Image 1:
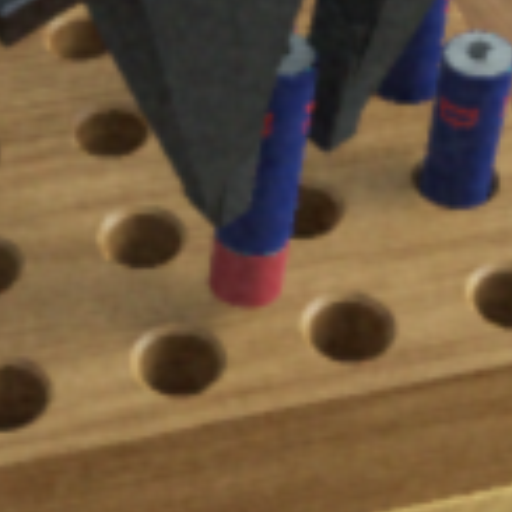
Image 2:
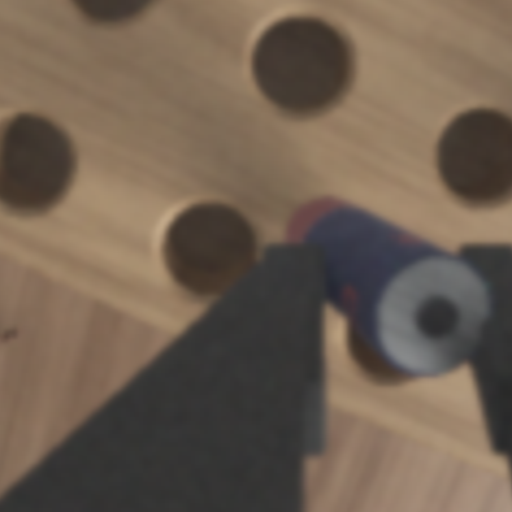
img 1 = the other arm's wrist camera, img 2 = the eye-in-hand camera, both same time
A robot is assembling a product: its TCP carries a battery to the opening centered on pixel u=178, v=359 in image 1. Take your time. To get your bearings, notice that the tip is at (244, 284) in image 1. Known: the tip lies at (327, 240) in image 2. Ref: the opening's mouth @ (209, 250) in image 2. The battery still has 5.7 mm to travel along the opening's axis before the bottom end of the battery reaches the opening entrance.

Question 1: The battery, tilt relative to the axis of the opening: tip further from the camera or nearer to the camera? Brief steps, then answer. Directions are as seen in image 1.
If it were straight, the battery would be seen about 43° from end-on
It's seen about 49° from end-on
Its tail end leans 49 - 43 = 6° further from the camera, so its tip points nearer to the camera
So: nearer

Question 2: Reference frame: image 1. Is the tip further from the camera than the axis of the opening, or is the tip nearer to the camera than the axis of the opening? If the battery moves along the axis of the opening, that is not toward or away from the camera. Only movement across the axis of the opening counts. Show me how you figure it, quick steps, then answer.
Tip at (244, 284), opening at (178, 359)
Gap along the axis ≈ 5.7 mm
Pushed straight in, it lands at (244, 304)
Its miss has a component of 54.2 px further from the camera
Scale that way ≈ 3.94 px/mm
Offset = 54.2 / 3.94 = 13.8 mm
So: further

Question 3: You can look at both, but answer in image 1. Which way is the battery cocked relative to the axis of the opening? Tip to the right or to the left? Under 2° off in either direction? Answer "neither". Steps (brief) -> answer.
Tip at (244, 284)
30 mm back along its center line: (262, 153)
If it were straight, that would be at (246, 165)
The difference has a component of 16.4 px to the right
At about 5.75 px/mm, that's 16.4 / 5.75 = 2.9 mm
Its tail end leans asin(2.9 / 30) = 6° that way, so its tip points to the left
So: left
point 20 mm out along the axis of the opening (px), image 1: (174, 287)
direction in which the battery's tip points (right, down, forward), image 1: [-0.07, 0.64, 0.77]
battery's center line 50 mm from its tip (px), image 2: (434, 316)
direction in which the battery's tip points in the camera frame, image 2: [-0.22, -0.15, 0.96]
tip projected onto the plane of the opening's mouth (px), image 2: (323, 234)
